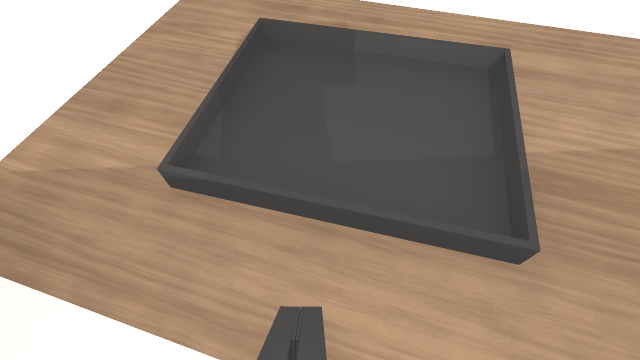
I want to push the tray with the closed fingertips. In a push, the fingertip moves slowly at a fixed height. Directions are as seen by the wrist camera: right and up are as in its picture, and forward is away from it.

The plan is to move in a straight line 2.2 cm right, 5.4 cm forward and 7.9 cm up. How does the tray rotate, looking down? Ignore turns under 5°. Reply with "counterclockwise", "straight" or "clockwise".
straight
